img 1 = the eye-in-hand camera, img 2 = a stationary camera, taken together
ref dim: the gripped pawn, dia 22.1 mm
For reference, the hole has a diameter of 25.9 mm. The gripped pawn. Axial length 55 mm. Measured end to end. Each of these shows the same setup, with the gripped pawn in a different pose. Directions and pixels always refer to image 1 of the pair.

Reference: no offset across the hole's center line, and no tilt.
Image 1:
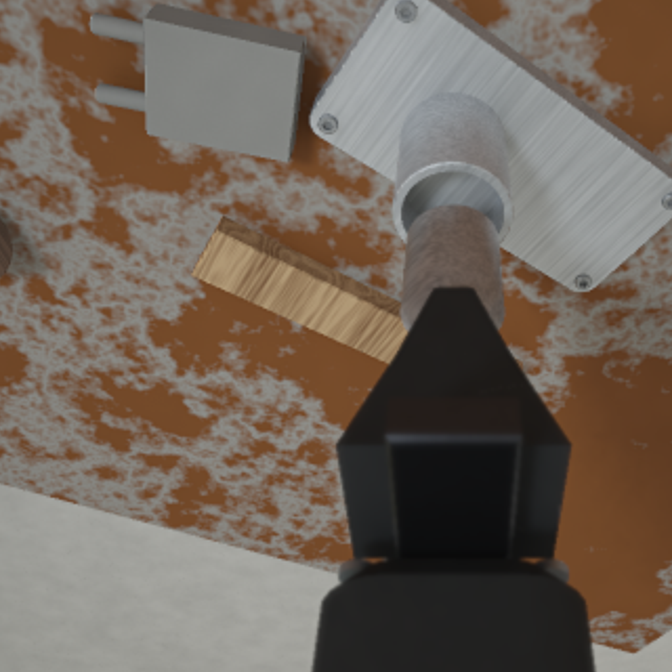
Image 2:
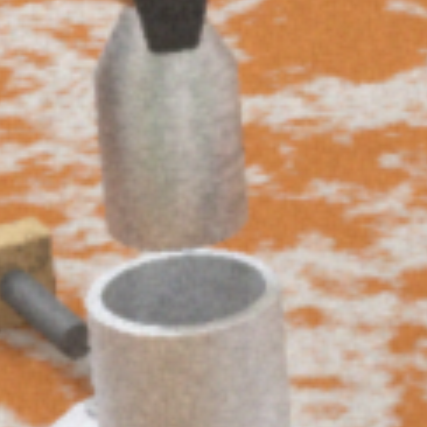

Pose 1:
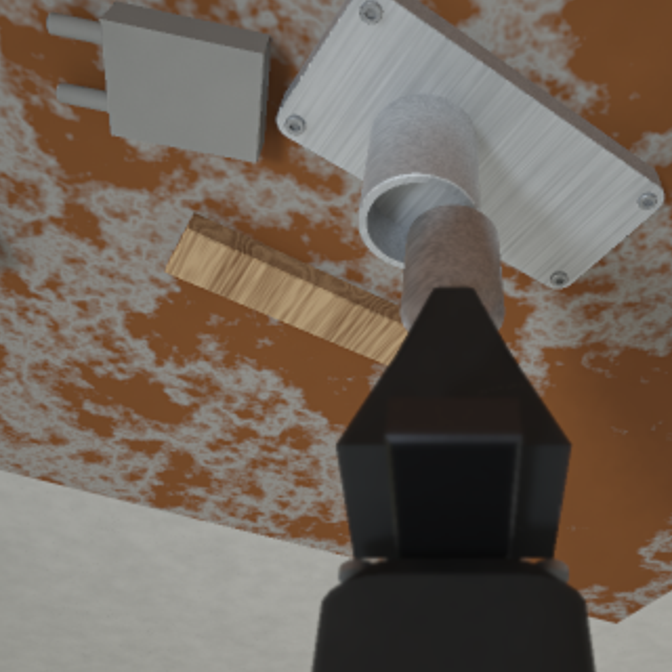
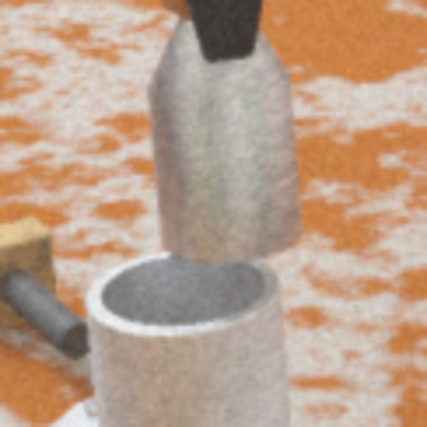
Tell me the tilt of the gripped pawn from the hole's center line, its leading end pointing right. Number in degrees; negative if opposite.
0.1

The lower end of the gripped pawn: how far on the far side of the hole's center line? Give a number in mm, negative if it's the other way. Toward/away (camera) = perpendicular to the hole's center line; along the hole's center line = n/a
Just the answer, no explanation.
-1.0

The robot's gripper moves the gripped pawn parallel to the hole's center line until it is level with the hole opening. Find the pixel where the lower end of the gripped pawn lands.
[452, 223]

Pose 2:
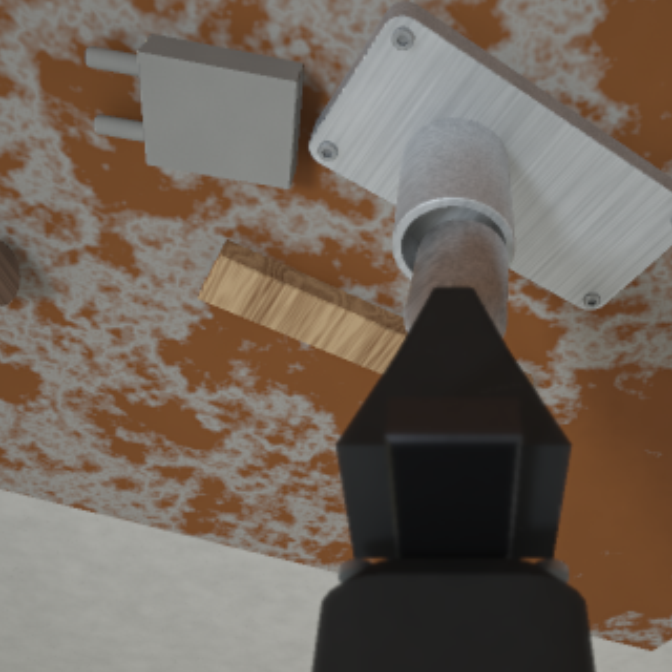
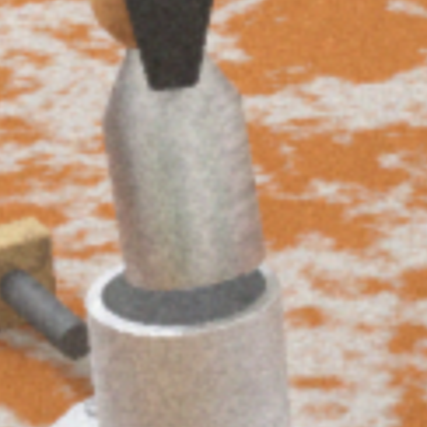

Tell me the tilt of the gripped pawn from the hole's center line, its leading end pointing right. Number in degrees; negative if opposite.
3.6

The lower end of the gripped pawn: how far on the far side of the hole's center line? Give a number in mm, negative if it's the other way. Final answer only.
0.2

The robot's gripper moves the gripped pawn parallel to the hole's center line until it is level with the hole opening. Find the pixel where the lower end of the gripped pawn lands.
[462, 250]

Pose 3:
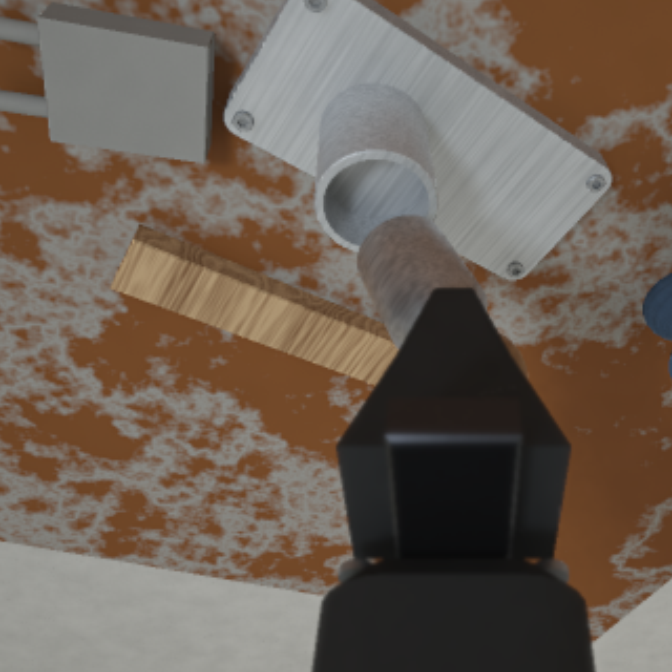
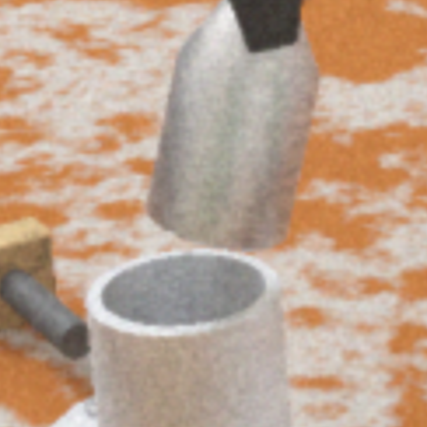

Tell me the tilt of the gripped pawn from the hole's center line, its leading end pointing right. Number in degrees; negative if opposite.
-16.1

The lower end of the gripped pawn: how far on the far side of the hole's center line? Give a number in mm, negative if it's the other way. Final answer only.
5.8

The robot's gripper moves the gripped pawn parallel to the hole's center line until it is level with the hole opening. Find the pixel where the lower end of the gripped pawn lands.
[398, 224]

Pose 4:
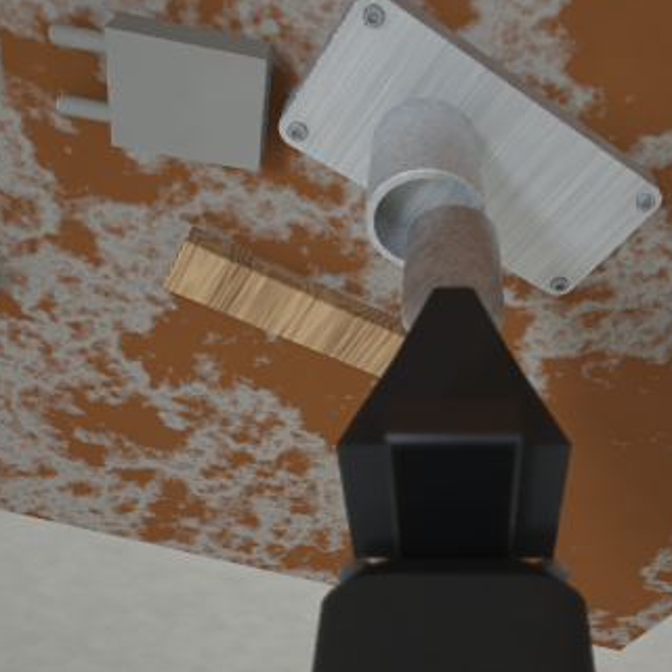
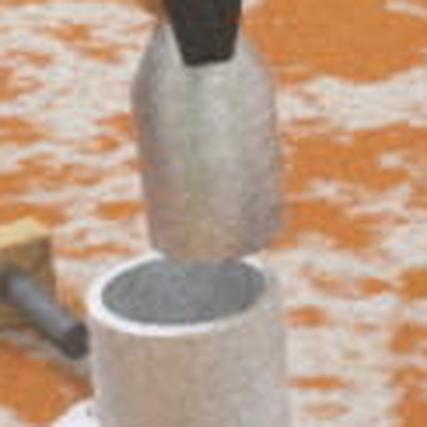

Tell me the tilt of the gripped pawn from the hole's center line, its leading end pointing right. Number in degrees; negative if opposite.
2.1

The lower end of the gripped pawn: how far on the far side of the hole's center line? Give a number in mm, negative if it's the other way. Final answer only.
-0.1

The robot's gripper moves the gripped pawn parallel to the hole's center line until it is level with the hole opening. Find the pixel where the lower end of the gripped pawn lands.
[451, 222]

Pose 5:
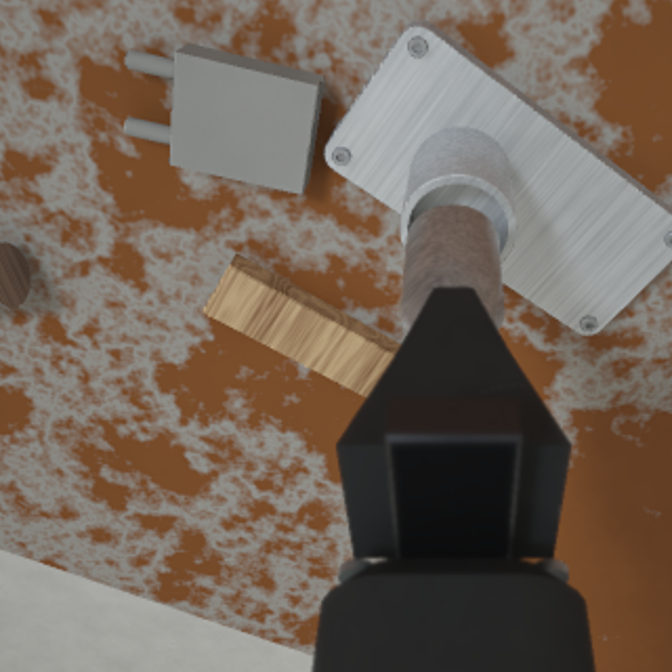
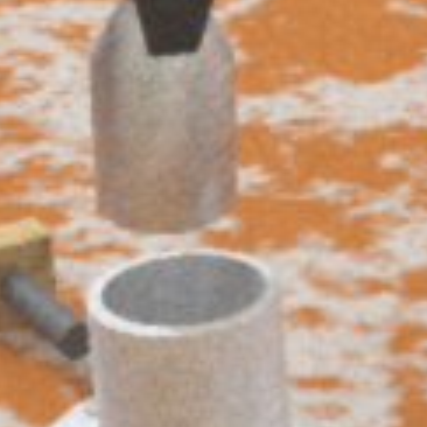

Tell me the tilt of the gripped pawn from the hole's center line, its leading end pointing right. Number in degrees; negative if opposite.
-1.7

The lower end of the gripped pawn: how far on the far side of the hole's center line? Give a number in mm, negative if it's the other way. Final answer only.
-3.6

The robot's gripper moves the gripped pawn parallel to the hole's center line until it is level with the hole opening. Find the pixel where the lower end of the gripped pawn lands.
[454, 217]
